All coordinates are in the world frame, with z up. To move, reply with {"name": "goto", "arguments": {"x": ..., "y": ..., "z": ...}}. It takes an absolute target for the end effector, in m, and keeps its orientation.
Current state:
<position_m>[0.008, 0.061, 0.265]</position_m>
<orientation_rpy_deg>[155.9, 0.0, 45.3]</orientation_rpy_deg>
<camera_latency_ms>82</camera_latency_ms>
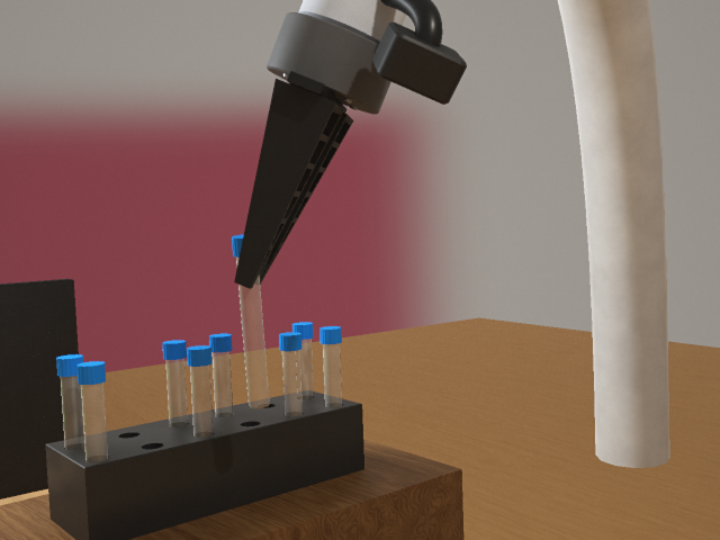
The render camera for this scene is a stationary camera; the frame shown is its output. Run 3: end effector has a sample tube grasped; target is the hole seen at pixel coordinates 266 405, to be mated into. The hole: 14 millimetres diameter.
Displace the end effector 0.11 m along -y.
{"name": "goto", "arguments": {"x": 0.008, "y": -0.049, "z": 0.265}}
